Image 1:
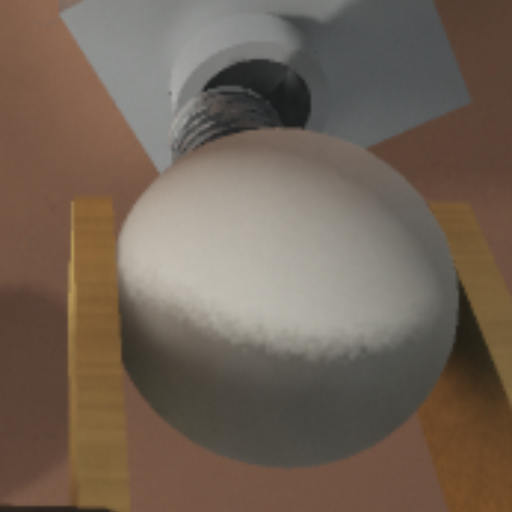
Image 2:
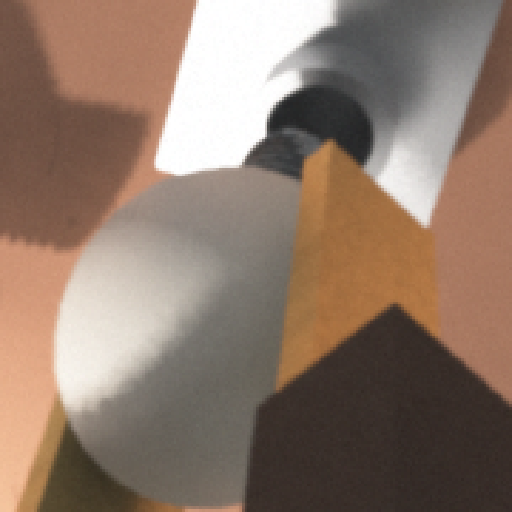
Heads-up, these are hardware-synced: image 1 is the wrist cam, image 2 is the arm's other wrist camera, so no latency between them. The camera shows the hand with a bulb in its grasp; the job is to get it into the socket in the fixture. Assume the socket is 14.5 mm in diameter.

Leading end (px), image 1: (223, 135)
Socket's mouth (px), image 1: (252, 111)
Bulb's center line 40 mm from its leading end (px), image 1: (292, 351)
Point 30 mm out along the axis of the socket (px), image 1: (293, 263)
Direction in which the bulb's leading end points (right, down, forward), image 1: [0.03, -0.55, 0.84]
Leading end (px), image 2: (292, 178)
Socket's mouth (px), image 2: (318, 136)
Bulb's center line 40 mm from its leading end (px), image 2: (196, 378)
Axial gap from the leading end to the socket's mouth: 4.9 mm
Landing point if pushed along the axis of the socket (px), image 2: (299, 158)
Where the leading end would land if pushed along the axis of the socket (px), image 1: (218, 115)
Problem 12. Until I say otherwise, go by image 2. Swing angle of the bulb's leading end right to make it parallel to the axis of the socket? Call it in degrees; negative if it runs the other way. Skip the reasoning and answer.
-3
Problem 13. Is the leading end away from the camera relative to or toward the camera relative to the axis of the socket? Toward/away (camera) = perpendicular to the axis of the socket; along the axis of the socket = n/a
Away
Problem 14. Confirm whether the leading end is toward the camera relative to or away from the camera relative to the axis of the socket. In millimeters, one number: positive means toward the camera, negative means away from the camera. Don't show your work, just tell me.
-3.9
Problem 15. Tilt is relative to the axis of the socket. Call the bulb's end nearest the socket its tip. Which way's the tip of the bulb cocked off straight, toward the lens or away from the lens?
Away
